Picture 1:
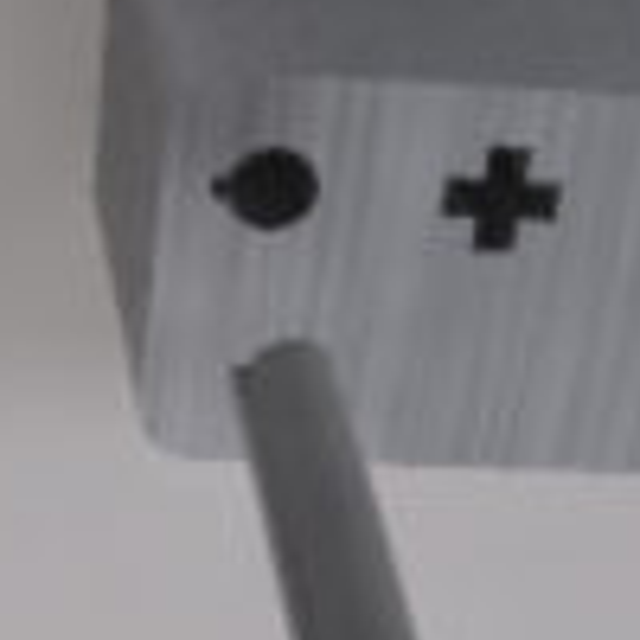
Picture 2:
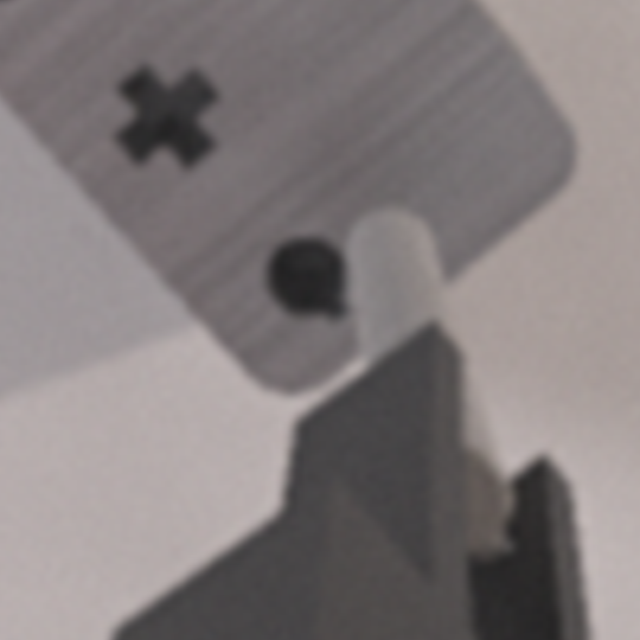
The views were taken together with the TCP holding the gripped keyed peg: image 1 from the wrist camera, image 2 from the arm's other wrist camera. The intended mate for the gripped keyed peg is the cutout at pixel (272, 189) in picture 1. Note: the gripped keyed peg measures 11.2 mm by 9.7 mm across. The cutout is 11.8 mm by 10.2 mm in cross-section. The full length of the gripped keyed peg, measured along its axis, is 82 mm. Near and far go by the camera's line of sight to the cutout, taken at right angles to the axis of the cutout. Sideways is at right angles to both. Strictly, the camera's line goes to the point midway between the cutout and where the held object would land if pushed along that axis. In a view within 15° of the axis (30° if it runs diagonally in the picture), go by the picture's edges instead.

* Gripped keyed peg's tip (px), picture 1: (289, 375)
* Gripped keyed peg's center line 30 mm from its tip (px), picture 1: (342, 564)
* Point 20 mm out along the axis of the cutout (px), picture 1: (307, 290)
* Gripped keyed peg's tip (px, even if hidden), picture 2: (388, 249)
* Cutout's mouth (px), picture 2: (306, 276)
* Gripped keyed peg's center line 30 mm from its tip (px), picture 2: (406, 322)
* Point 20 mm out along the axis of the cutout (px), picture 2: (309, 322)
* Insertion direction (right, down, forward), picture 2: [-0.07, -0.19, 0.98]
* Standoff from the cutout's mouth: 17.6 mm
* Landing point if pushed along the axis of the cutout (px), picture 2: (381, 213)
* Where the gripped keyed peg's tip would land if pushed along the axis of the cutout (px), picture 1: (262, 283)
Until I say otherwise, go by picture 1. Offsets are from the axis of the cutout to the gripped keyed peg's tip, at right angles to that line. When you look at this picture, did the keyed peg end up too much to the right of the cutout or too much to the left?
left
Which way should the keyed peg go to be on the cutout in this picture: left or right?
right
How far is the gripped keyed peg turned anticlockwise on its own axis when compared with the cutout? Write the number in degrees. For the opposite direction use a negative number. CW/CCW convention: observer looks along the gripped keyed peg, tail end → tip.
-2
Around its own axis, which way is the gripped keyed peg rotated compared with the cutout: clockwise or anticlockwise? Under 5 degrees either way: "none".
none
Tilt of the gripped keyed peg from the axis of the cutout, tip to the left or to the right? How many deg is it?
0 degrees
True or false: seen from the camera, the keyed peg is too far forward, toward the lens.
False
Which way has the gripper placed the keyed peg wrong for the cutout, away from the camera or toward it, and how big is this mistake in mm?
Away from the camera, 11.0 mm.
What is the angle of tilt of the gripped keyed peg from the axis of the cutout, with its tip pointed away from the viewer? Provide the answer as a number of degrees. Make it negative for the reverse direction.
-1
